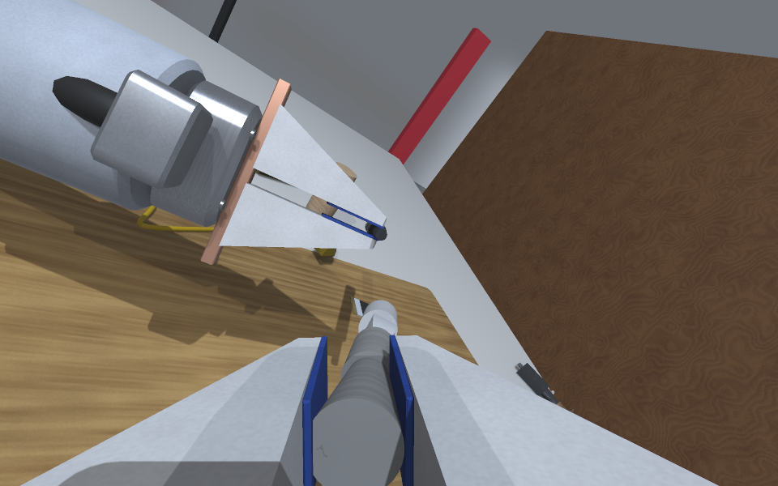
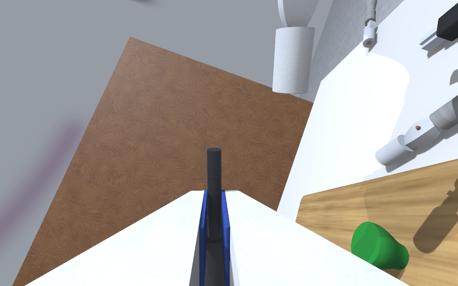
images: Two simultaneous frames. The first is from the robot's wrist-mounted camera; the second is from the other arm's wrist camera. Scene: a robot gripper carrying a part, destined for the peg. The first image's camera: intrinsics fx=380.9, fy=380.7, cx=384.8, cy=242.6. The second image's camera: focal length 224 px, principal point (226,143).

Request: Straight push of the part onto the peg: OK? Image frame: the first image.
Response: No. Tilt the part's rear end 5.6° right and 3.7° down in the image, pivoting on its leading end. Move the part 1.6 mm right and 32.2 mm up in the image. Then guide it straight on.
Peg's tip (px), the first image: (381,234)
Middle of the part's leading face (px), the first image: (380,316)
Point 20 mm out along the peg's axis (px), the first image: (384,237)
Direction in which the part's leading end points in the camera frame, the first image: [0.03, -0.01, 1.00]
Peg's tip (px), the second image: (214,149)
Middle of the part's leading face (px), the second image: (289,91)
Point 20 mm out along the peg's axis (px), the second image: (213,92)
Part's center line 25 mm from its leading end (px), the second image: (295,20)
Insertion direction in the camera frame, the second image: [0.00, 0.97, 0.23]
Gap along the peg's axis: 20.1 mm
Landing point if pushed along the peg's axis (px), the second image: (286,141)
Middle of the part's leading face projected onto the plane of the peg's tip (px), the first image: (377,305)
